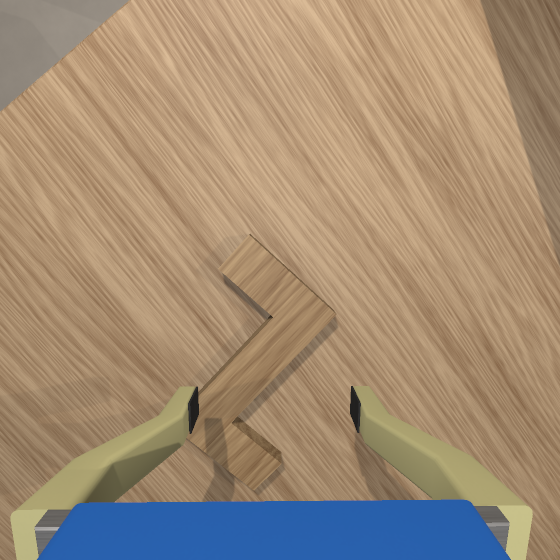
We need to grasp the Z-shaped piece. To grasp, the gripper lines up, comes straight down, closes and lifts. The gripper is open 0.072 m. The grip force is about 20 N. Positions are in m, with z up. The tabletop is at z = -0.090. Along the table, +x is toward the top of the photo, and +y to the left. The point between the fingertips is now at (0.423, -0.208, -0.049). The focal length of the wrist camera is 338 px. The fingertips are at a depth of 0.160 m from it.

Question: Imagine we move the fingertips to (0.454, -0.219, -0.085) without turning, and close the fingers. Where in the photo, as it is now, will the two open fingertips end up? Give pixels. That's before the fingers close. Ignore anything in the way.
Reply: (231, 314) and (358, 314)

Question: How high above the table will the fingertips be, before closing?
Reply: 0.005 m

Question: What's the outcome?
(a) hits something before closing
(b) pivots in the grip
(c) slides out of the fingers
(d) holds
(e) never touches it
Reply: d

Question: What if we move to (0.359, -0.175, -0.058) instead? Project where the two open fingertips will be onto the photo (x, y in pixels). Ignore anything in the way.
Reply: (146, 501) and (281, 499)

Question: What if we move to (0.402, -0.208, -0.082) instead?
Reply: (212, 403) and (336, 402)

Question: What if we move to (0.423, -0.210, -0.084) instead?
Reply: (216, 368) and (341, 367)
